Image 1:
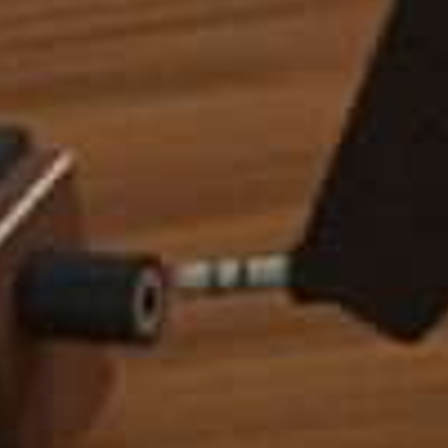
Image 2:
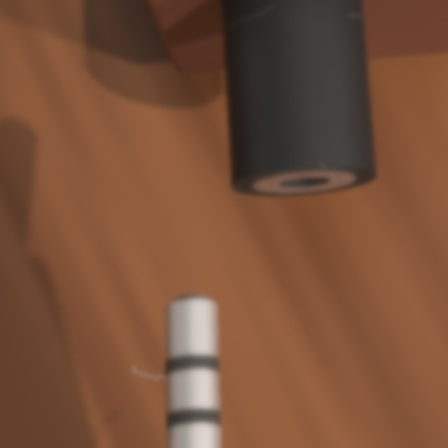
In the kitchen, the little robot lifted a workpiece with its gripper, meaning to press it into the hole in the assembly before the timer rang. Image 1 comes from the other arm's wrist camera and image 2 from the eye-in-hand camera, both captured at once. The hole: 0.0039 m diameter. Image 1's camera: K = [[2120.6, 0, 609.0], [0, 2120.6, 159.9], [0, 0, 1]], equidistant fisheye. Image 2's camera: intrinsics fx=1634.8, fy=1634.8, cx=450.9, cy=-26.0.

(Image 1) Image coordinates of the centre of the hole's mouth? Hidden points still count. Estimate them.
(148, 301)
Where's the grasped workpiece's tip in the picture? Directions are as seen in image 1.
(182, 282)
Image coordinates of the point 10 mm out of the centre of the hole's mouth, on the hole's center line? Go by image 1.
(228, 306)
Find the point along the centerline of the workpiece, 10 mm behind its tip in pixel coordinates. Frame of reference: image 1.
(264, 276)
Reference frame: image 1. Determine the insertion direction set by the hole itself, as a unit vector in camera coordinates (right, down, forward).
[-0.98, -0.04, 0.21]
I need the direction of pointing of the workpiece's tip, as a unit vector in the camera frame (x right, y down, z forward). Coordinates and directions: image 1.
[-0.95, 0.09, 0.29]
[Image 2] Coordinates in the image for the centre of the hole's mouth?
(304, 181)
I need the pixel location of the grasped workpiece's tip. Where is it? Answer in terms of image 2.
(191, 299)
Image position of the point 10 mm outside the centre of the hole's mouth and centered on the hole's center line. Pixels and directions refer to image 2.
(313, 317)
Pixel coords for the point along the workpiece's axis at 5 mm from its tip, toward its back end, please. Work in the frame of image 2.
(192, 372)
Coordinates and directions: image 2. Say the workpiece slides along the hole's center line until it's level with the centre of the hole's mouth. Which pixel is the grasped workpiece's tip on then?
(185, 170)
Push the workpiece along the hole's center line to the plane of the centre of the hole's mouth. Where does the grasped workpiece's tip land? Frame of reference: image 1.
(109, 277)
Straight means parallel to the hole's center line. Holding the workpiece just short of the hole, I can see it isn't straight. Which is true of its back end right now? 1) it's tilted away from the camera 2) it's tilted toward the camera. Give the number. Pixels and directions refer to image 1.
2
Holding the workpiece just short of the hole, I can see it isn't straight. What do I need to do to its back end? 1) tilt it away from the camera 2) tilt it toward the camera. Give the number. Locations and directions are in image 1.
1
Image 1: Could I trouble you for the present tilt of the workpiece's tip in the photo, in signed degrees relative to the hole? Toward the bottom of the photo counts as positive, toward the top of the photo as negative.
+7°
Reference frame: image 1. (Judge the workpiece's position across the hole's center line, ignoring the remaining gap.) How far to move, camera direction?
11.1 mm away from the camera.
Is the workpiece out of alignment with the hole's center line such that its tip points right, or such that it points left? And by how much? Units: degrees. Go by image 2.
Right, 1 degree
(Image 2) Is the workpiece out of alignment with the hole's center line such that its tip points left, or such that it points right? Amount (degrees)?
Right, 1 degree
